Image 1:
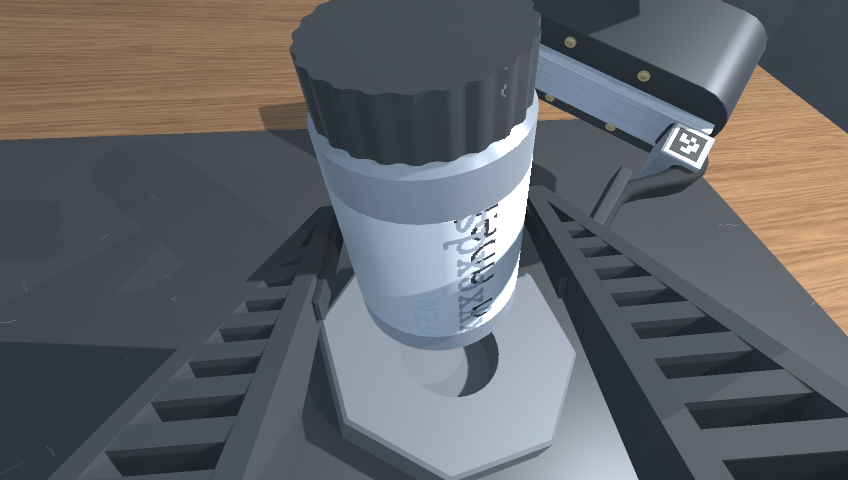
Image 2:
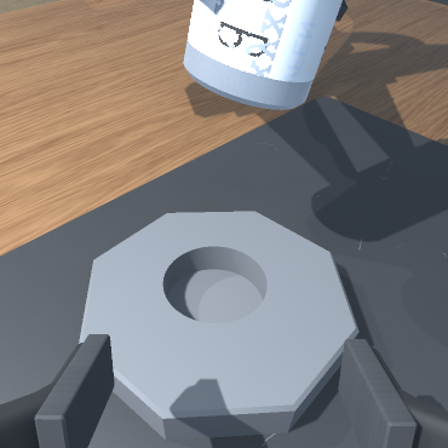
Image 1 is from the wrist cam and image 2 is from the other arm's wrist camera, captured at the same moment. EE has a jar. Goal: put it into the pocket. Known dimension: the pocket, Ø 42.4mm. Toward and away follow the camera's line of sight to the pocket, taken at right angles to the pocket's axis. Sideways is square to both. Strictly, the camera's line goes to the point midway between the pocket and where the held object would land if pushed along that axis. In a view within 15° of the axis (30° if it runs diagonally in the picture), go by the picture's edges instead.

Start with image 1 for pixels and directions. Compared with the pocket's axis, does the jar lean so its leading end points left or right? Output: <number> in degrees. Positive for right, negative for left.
13

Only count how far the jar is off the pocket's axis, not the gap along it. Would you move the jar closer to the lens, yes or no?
No

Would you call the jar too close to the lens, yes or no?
Yes
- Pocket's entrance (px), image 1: (449, 347)
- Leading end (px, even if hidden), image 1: (438, 285)
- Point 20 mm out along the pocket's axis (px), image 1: (460, 323)
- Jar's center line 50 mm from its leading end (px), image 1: (424, 137)
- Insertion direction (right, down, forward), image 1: [-0.17, 0.63, 0.76]
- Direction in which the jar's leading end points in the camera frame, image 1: [0.08, 0.64, 0.76]
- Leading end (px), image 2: (244, 85)
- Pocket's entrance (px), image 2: (215, 281)
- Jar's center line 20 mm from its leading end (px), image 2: (263, 16)
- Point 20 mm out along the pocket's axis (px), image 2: (216, 245)
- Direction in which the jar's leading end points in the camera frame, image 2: [-0.25, 0.73, 0.64]
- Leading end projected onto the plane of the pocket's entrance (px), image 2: (233, 242)
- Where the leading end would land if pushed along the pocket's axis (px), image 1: (404, 383)

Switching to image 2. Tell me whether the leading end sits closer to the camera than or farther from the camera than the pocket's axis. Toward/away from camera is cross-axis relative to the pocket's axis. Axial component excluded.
Farther

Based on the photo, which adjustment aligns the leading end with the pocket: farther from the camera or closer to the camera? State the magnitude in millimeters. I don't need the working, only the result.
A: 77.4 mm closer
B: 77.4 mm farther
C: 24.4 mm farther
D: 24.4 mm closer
D
